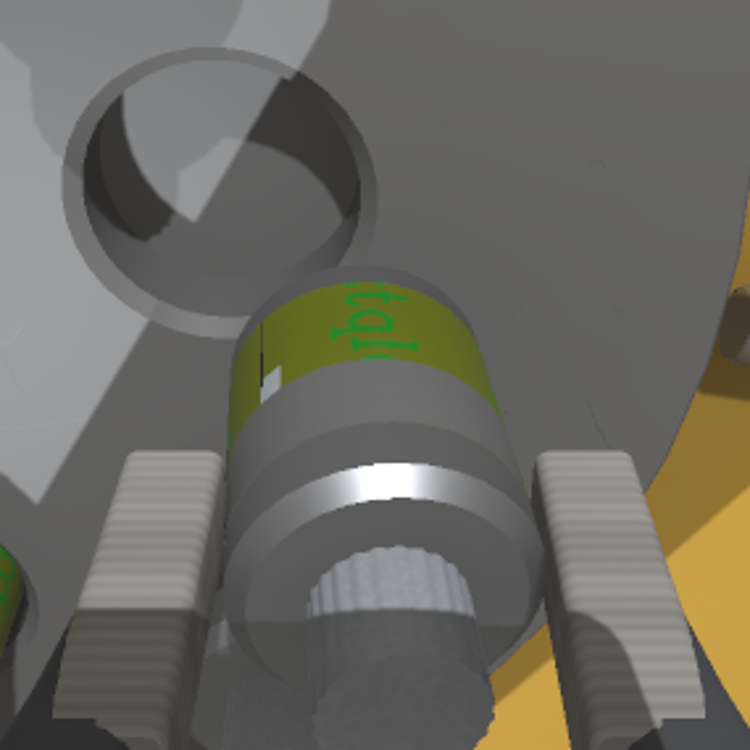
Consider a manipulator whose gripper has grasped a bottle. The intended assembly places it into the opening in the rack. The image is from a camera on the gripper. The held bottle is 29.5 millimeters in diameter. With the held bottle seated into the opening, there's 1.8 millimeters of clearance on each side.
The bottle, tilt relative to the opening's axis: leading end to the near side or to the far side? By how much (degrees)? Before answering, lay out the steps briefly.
Leading end at (355, 366)
50 mm back along its center line: (402, 705)
If it were straight, that would be at (364, 699)
The difference has a component of 4.8 px to the far side
At about 8.62 px/mm, that's 4.8 / 8.62 = 0.6 mm
Its rear end leans asin(0.6 / 50) = 1° that way, so its leading end points to the near side
Answer: 1° to the near side
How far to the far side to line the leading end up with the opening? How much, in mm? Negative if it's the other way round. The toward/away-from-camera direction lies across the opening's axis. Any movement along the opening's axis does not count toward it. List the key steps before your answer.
Leading end at (355, 366), opening at (221, 203)
Gap along the axis ≈ 9.1 mm
Pushed straight in, it lands at (354, 328)
Its miss has a component of 112.6 px to the far side
Scale that way ≈ 7.29 px/mm
Offset = 112.6 / 7.29 = 15.4 mm
Answer: -15.4
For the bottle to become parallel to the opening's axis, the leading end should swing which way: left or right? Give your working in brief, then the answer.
Leading end at (355, 366)
50 mm back along its center line: (402, 705)
If it were straight, that would be at (364, 699)
The difference has a component of 38.6 px right
At about 12.35 px/mm, that's 38.6 / 12.35 = 3.1 mm
Its rear end leans asin(3.1 / 50) = 4° that way, so its leading end points left
Answer: right
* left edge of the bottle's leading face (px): (248, 362)
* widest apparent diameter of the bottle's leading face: 213 px
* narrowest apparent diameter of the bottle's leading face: 177 px
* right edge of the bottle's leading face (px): (459, 370)
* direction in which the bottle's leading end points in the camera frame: [-0.09, -0.53, 0.84]
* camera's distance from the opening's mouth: 13.1 cm
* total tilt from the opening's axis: 4°
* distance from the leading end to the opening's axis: 23.2 mm
